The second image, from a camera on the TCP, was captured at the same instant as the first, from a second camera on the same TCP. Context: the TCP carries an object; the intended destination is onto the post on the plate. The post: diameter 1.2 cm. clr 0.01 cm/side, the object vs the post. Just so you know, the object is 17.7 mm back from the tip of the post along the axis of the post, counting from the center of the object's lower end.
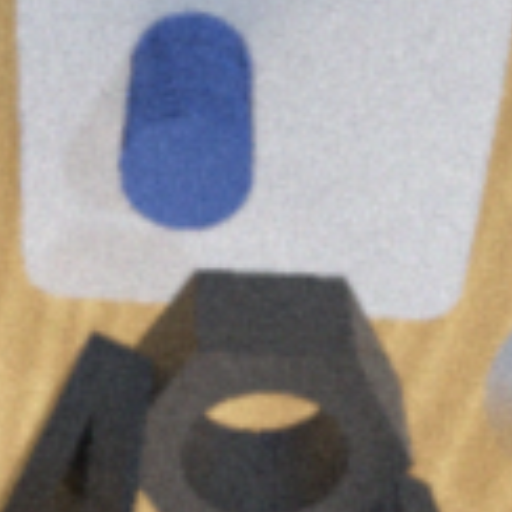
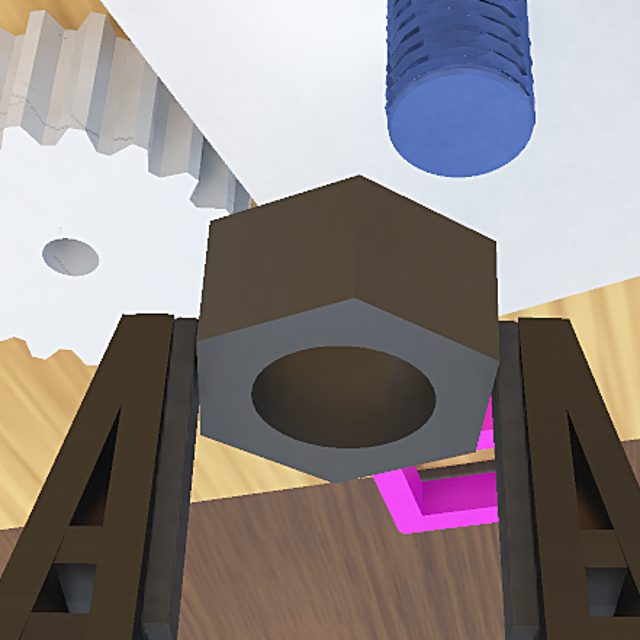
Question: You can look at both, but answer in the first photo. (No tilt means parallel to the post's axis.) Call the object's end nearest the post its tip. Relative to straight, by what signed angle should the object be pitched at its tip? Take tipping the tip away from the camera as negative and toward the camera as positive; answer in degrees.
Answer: +2°

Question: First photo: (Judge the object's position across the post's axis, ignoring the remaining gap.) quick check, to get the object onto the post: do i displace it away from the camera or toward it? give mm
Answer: toward the camera, 6 mm

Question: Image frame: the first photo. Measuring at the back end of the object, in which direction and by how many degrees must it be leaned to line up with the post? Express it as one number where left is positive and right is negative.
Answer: +2°

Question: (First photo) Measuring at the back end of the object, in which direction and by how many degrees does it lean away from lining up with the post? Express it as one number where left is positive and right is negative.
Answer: -2°
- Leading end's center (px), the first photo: (260, 370)
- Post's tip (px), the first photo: (186, 178)
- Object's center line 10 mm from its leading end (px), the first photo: (264, 457)
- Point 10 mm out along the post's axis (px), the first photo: (182, 248)
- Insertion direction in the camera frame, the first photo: [0.11, -0.70, 0.71]
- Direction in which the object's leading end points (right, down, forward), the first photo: [0.08, -0.68, 0.73]
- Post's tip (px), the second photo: (460, 128)
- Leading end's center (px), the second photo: (348, 279)
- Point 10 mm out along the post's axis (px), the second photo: (463, 221)
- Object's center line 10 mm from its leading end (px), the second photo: (343, 397)
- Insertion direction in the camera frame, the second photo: [0.01, -0.82, 0.57]
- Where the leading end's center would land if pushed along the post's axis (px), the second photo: (353, 105)
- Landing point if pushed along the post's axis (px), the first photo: (258, 237)

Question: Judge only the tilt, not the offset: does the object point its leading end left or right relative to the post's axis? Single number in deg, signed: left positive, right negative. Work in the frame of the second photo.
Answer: -1

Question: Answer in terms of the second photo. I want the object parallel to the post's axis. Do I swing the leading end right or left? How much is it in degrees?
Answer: Left, 1°
